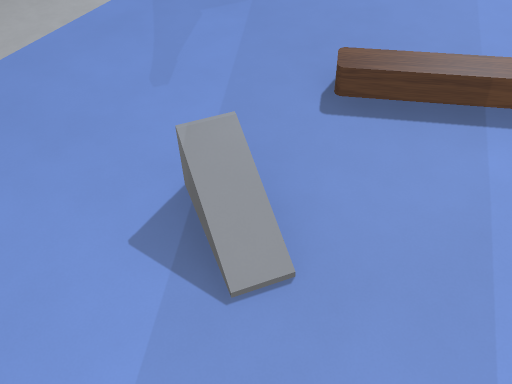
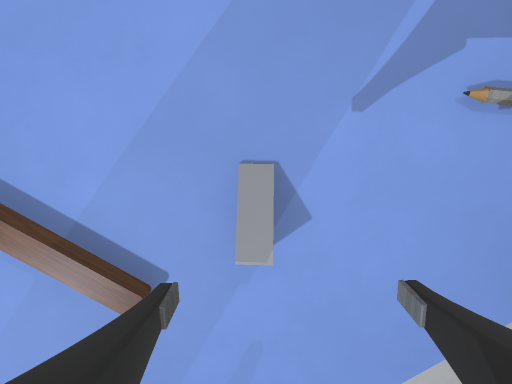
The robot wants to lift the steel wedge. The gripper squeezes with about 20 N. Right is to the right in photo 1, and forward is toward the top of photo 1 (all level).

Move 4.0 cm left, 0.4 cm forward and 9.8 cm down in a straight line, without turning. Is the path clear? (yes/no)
no
